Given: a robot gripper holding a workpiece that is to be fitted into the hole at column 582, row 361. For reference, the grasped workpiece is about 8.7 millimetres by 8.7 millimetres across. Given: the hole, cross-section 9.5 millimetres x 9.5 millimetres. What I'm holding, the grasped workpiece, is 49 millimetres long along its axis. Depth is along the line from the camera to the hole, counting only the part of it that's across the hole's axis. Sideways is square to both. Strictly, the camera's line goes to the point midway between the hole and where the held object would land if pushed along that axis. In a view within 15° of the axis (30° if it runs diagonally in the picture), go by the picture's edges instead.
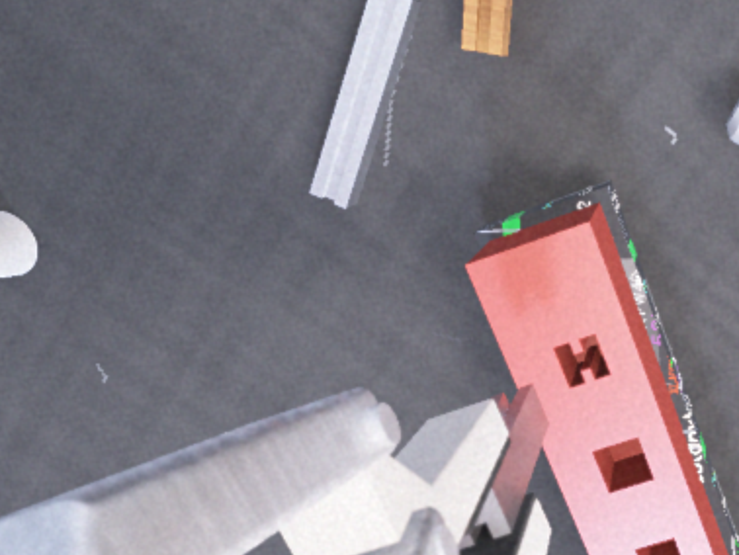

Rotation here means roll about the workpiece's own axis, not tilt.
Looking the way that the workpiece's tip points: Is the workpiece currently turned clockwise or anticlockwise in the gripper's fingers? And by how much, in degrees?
0°
